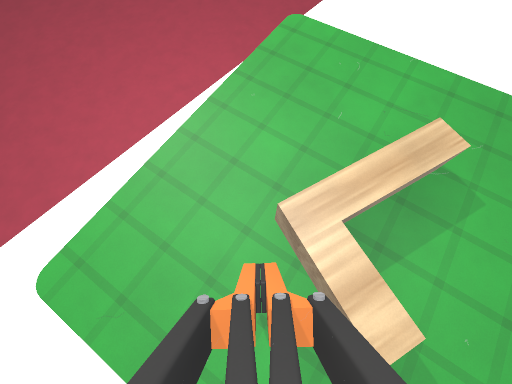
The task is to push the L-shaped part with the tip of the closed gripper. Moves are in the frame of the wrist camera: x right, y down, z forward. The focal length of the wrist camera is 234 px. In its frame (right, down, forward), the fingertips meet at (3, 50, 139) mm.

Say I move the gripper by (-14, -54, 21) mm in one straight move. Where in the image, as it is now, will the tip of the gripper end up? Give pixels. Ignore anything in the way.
(238, 185)

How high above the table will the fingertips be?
17 mm

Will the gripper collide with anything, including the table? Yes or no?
No

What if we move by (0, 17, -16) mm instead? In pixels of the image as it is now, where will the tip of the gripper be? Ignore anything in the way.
(260, 319)

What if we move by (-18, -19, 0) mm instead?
(229, 243)

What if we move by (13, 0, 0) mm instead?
(281, 275)

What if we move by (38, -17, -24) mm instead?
(338, 258)

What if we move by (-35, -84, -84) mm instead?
(119, 47)
